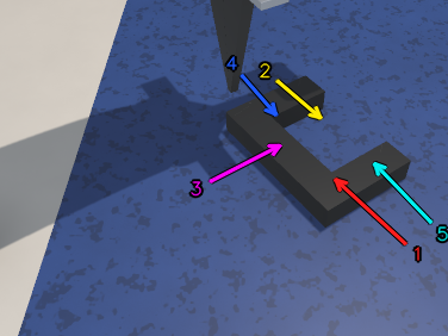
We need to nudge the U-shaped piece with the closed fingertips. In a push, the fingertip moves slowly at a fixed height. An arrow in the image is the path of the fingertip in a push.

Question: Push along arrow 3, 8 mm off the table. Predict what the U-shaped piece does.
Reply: It slides, and turns clockwise by about 10° (seen from above).
